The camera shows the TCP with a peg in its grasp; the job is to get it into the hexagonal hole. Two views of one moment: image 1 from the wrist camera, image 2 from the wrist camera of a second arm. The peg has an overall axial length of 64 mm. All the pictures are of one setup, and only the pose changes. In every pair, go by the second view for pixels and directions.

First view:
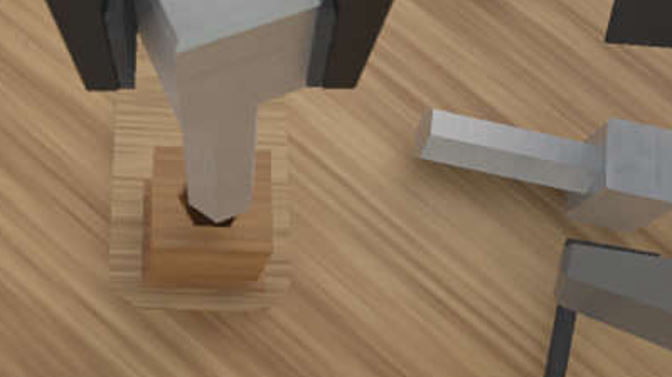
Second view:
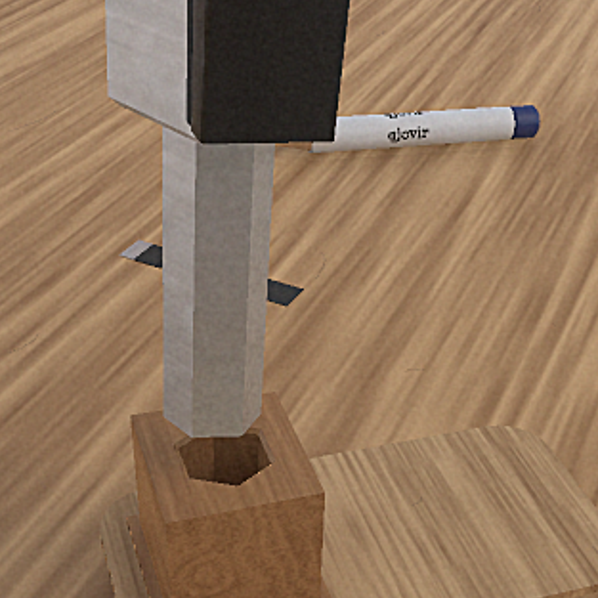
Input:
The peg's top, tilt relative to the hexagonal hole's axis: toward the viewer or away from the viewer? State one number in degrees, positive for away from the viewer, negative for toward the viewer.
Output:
7

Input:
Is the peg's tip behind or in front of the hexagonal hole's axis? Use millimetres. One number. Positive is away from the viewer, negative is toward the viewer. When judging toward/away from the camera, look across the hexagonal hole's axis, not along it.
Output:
-1.4

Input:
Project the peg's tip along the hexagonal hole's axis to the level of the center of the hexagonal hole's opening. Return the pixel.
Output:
(213, 458)

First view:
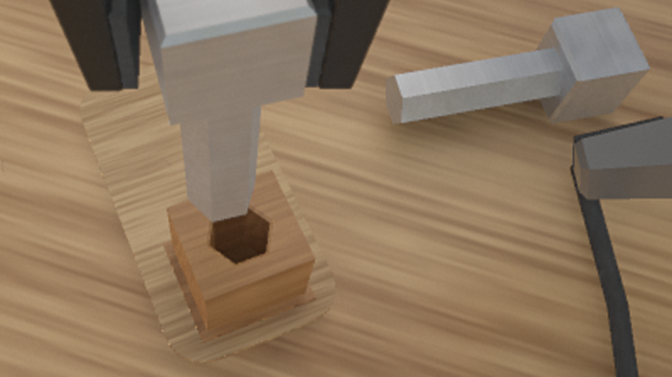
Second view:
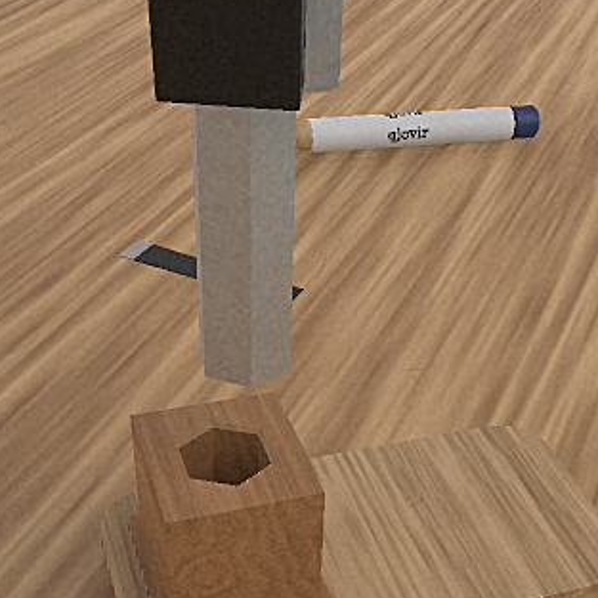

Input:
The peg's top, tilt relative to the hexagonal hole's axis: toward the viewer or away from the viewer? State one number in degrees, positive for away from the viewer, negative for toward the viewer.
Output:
0

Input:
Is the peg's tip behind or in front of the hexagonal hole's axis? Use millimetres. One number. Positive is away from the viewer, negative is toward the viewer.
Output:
3.7

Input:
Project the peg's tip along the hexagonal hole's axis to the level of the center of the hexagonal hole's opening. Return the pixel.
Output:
(245, 437)
